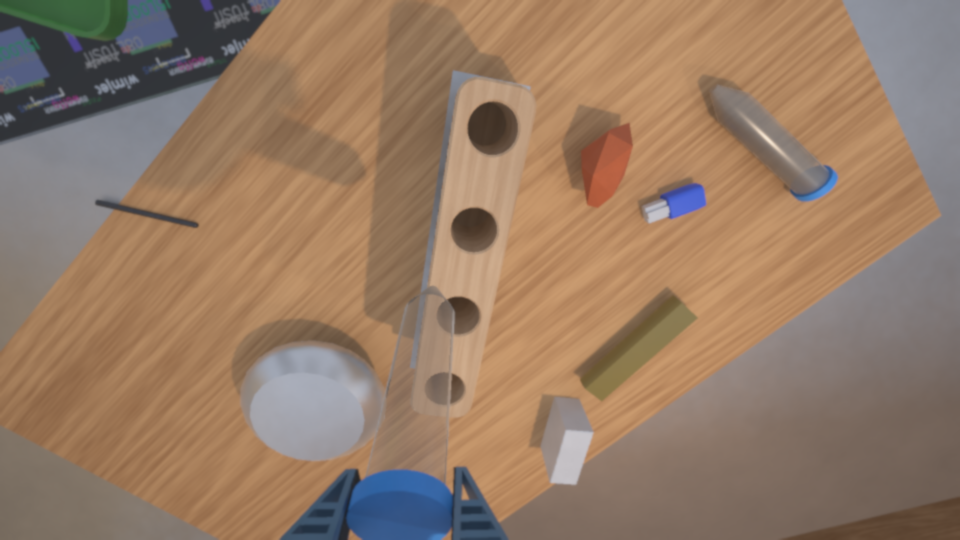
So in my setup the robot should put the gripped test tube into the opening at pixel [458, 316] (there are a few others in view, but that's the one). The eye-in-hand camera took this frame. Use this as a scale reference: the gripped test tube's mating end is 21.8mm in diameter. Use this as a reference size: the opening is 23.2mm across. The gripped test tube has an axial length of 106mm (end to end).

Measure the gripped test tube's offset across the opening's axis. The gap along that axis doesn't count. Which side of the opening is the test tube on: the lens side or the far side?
the lens side
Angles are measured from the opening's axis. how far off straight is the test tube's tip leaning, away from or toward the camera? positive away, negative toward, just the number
-8°
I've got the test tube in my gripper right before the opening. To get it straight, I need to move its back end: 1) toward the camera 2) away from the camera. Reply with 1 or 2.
1
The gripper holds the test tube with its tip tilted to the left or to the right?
The tip is tilted to the right.
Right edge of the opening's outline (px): (479, 317)
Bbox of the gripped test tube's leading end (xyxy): [427, 285, 438, 295]
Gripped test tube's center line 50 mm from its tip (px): (422, 364)
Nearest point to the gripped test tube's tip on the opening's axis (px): (458, 333)
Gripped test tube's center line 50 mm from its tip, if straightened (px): (426, 348)
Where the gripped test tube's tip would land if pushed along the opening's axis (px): (434, 275)
